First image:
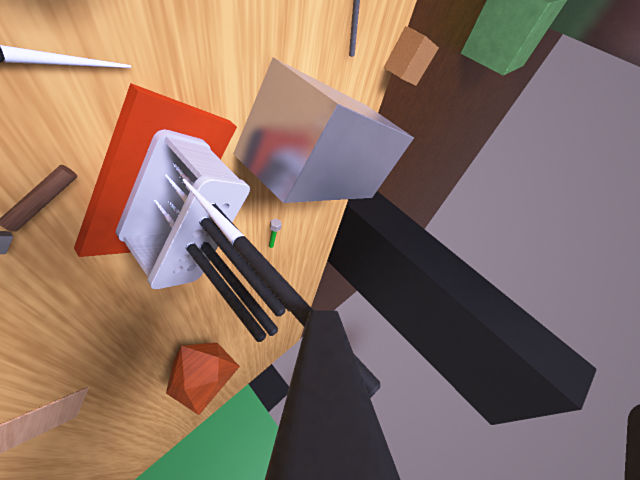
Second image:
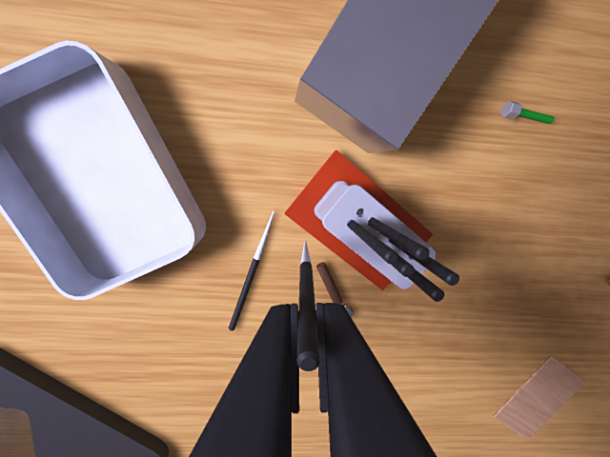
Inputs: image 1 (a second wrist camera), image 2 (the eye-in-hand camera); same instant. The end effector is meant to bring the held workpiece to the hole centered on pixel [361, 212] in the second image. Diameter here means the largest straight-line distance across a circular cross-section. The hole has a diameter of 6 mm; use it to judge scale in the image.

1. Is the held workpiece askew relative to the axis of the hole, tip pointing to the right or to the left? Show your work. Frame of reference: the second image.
Tip at (305, 241)
50 mm back along its center line: (306, 271)
If it were straight, that would be at (315, 270)
The difference has a component of 9.0 px to the left
At about 2.17 px/mm, that's 9.0 / 2.17 = 4.1 mm
Its tail end leans asin(4.1 / 50) = 5° that way, so its tip points to the right
Final answer: Right
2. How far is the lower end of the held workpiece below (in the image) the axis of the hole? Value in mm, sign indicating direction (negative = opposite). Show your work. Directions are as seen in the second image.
Tip at (305, 241), hole at (361, 212)
Gap along the axis ≈ 4.6 mm
Pushed straight in, it lands at (304, 239)
Its miss has a component of 26.1 px toward the bottom of the picture
Scale that way ≈ 1.52 px/mm
Offset = 26.1 / 1.52 = 17.2 mm
Final answer: 17.2
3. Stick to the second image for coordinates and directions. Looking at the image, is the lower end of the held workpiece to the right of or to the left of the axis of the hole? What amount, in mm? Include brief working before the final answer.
Tip at (305, 241), hole at (361, 212)
Gap along the axis ≈ 4.6 mm
Pushed straight in, it lands at (304, 239)
Its miss has a component of 55.8 px to the left
Scale that way ≈ 1.54 px/mm
Offset = 55.8 / 1.54 = 36.2 mm
Final answer: 36.2 mm left
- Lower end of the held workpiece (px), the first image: (183, 179)
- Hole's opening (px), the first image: (224, 207)
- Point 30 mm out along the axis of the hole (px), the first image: (256, 242)
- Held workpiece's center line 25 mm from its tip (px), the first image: (213, 212)
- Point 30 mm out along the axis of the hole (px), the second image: (376, 222)
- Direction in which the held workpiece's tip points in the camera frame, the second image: [0.00, -0.22, 0.98]
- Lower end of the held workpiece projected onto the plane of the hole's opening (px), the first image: (178, 173)
